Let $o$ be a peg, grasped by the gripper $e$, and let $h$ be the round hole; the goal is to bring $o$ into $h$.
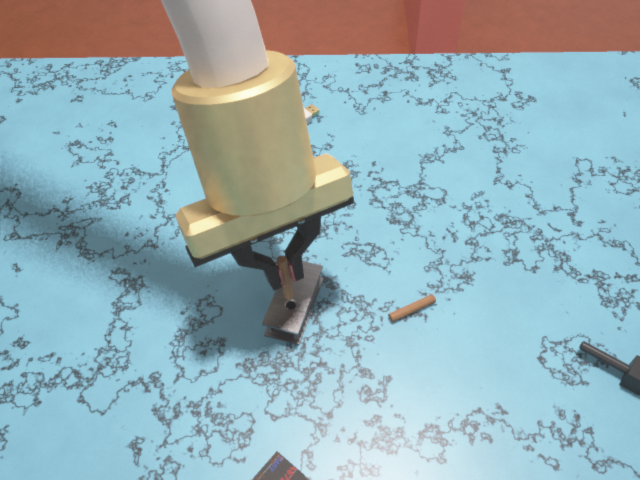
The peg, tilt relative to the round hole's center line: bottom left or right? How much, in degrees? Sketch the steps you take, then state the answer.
Bottom at (289, 295)
30 mm back along its center line: (283, 268)
If it were straight, that would be at (286, 272)
The difference has a component of 2.4 px left
At about 1.42 px/mm, that's 2.4 / 1.42 = 1.7 mm
Its tail end leans asin(1.7 / 30) = 3° that way, so its bottom points right
Answer: 3° right

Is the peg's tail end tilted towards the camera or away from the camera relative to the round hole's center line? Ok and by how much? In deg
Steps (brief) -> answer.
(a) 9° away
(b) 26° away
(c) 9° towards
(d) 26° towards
If it were straight, the peg would be seen about 33° from end-on
It's seen about 42° from end-on
Its tail end leans 42 - 33 = 9° away from the camera, so its bottom points towards the camera
Answer: a
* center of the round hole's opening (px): (290, 304)
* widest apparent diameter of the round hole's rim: 10 px
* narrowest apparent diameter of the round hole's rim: 9 px
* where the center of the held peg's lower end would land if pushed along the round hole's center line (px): (290, 303)
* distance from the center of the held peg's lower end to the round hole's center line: 1.2 mm
